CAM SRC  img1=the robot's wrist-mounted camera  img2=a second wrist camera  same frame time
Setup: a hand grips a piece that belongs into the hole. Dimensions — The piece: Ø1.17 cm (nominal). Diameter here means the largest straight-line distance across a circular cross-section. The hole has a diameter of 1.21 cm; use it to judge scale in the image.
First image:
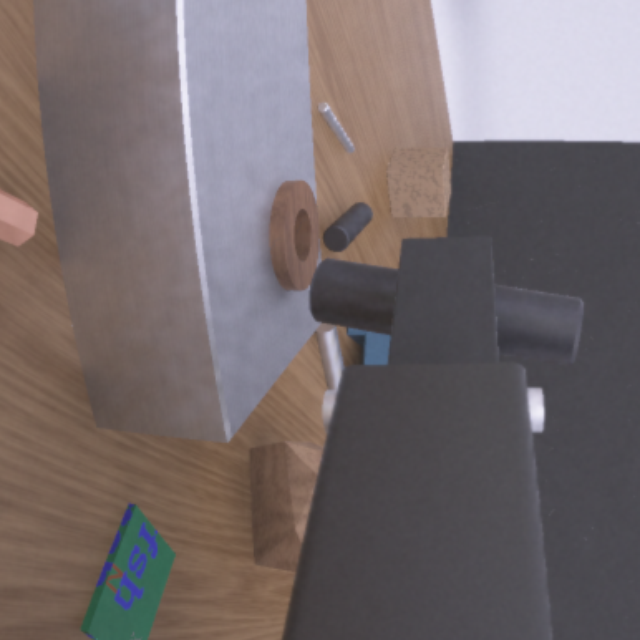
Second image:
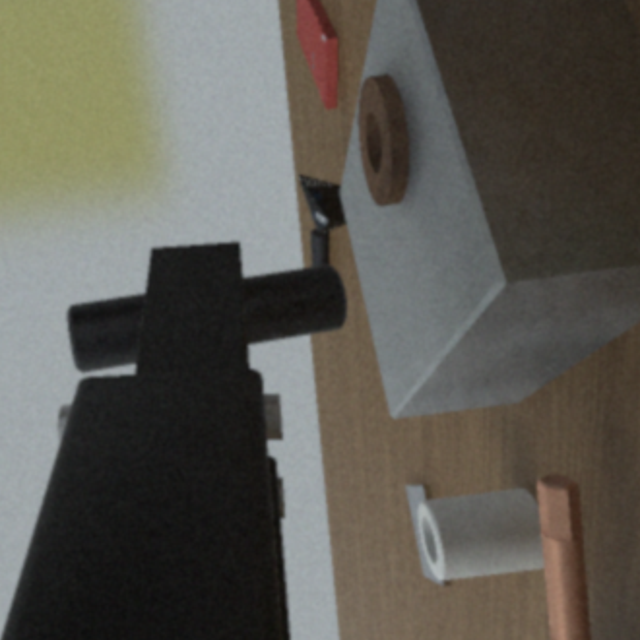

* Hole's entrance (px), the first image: (303,235)
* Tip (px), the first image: (319,289)
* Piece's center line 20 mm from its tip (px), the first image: (426,307)
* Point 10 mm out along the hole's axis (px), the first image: (344,235)
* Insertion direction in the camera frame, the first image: [-0.99, -0.01, 0.12]
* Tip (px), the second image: (337,296)
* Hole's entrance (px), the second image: (373,142)
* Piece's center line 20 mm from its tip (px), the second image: (226,314)
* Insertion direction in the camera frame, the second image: [0.99, -0.14, -0.05]
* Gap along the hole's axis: 13.5 mm
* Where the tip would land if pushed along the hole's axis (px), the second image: (414,285)
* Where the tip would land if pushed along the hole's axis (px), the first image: (250,288)
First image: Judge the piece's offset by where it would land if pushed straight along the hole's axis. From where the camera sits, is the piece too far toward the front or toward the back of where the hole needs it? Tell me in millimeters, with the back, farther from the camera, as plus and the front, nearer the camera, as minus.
-30.1 mm
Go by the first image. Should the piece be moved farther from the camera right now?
Yes
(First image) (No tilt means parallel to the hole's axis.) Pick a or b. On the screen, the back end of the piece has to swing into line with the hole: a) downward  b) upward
b
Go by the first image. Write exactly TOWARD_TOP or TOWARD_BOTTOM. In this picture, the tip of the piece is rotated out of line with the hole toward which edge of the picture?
TOWARD_TOP
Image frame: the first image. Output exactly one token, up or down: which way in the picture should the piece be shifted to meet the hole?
up
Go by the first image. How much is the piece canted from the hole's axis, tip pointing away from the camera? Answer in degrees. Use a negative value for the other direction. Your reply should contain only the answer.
2
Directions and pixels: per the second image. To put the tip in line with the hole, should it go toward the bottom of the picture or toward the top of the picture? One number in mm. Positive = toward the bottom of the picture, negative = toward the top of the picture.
-27.3
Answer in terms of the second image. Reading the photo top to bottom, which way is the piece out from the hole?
Toward the bottom
